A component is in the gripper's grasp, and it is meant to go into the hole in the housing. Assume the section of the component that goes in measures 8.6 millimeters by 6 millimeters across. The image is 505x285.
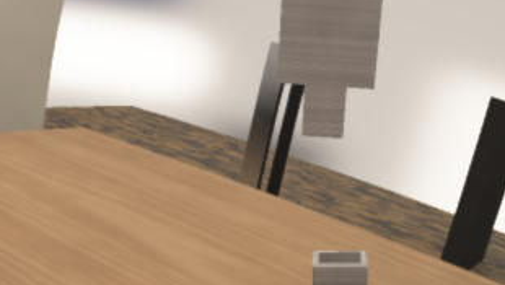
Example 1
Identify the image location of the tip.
(322, 133)
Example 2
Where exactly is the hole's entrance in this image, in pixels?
(340, 257)
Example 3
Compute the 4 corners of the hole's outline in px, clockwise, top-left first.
(318, 252), (360, 252), (362, 263), (318, 263)
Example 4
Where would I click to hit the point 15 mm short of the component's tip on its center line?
(327, 64)
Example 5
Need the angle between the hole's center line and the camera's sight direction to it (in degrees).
69
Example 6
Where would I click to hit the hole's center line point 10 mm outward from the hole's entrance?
(340, 215)
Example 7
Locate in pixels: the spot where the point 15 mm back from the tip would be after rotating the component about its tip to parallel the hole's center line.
(322, 63)
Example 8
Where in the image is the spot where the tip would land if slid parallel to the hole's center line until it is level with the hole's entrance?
(323, 257)
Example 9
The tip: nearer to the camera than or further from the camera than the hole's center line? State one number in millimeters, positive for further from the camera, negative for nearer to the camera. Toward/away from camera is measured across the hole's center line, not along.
-0.1
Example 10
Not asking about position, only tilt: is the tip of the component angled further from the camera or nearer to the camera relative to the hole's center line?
Further
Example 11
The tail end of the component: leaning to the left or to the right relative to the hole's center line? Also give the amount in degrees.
4° right
